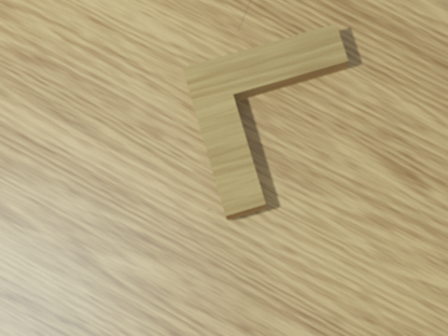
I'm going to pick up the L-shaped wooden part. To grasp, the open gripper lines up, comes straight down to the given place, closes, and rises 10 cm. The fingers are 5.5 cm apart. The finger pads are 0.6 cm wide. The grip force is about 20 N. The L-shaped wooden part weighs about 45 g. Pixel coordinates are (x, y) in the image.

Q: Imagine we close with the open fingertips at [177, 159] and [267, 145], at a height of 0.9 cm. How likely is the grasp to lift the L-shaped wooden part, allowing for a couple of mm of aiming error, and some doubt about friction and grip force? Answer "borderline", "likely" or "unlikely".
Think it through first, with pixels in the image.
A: Way in: clear.
The fingers overlap it by 0.9 cm from their tips.
Width at the pads: 2.5 cm
Once gripped, the pads press on it about 5° from head-on.
Weight: about 45 g
Center of mass: [251, 105], 3.2 cm horizontally from the middle of where it's gripped
The pads can hold that.
Answer: likely
